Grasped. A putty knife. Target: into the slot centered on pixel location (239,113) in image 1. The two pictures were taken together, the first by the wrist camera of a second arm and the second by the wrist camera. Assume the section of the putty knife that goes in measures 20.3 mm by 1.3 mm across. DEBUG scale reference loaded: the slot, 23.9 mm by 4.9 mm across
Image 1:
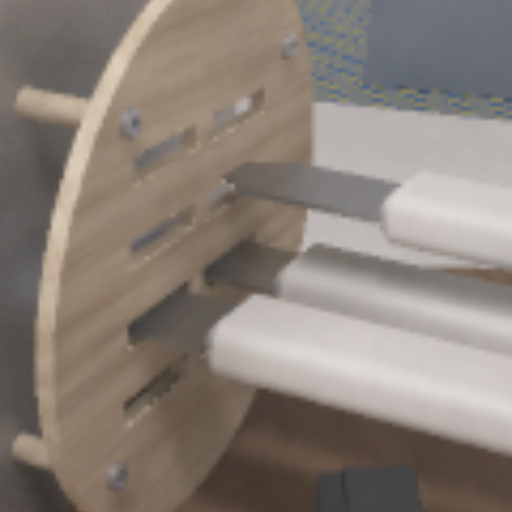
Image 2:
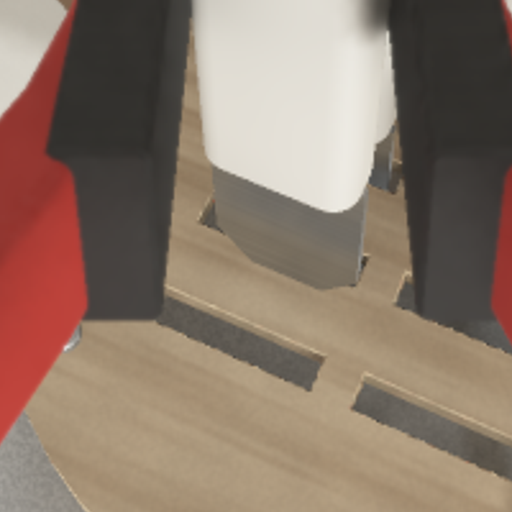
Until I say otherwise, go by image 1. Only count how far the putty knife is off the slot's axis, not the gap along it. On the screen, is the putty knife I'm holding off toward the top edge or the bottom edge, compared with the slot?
bottom
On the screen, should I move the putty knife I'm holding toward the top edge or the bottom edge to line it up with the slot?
top
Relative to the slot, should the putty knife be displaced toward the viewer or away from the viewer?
Toward the viewer
